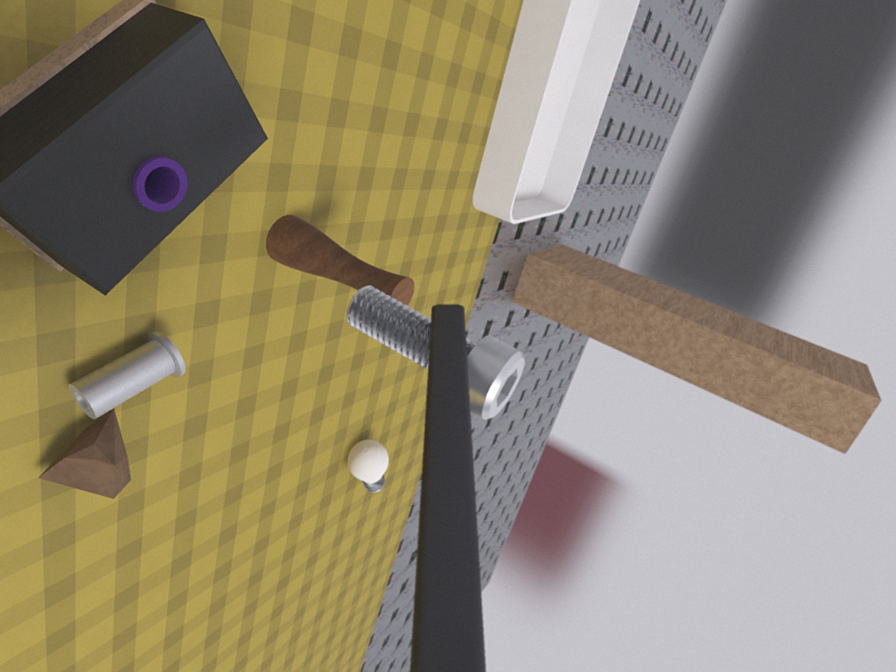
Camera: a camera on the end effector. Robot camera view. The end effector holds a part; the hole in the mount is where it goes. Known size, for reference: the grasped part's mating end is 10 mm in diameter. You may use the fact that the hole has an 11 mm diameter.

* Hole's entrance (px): (162, 185)
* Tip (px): (359, 304)
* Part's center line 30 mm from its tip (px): (472, 368)
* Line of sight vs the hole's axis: 37°
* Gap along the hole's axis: 80 mm
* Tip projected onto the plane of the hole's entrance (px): (141, 190)

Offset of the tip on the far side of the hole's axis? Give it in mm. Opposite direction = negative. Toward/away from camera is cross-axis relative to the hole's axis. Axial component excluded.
-5

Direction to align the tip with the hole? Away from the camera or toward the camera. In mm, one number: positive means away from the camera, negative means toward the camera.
+5

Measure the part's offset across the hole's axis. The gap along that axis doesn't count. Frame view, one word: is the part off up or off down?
down

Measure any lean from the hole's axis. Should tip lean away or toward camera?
away

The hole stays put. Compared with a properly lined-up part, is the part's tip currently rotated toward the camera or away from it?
The tip is rotated 3° toward the camera.

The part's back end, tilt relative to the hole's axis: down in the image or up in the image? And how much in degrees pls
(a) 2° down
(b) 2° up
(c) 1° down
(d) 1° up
a

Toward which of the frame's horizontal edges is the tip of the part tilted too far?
Toward the top edge
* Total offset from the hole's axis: 7 mm
